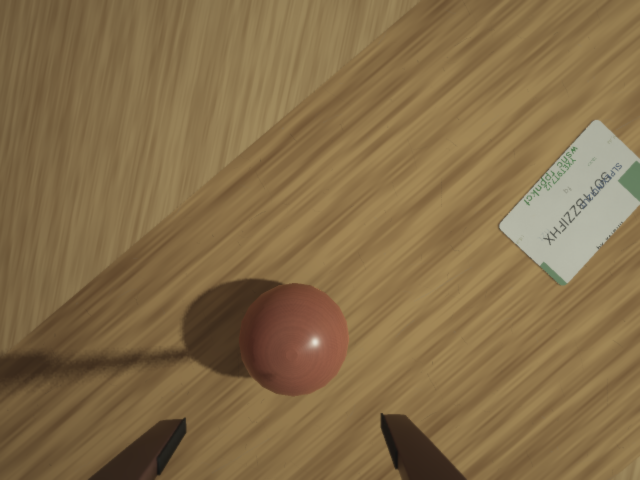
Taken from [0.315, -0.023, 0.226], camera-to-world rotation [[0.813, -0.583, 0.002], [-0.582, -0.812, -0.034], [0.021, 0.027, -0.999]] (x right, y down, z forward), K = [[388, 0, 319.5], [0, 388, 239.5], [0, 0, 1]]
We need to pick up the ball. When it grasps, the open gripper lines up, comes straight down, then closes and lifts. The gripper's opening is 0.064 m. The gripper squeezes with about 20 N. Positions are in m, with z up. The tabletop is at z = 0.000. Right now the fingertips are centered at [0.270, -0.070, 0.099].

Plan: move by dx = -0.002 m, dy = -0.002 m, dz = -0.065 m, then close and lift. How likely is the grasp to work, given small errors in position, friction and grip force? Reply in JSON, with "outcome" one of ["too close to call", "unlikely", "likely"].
{"outcome": "too close to call"}

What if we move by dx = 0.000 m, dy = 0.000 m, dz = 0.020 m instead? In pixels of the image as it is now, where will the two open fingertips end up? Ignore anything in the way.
[162, 461] and [391, 455]
